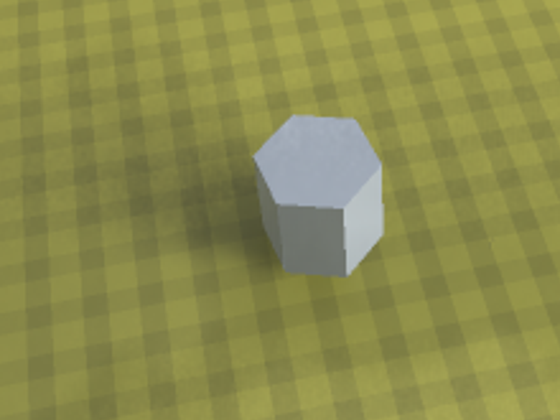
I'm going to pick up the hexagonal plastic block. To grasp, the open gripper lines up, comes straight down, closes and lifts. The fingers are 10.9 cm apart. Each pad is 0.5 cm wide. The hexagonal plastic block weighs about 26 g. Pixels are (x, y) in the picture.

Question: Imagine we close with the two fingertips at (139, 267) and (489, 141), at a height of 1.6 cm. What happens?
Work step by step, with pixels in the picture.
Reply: Way in: clear.
The fingers overlap it by 1.9 cm from their tips.
Width at the pads: 3.0 cm
Once gripped, the pads press on it head-on.
Weight: about 26 g
Center of mass: (320, 196), 0.1 cm horizontally from the middle of where it's gripped
The pads can hold that.
Answer: It's held firmly, and lifts cleanly.
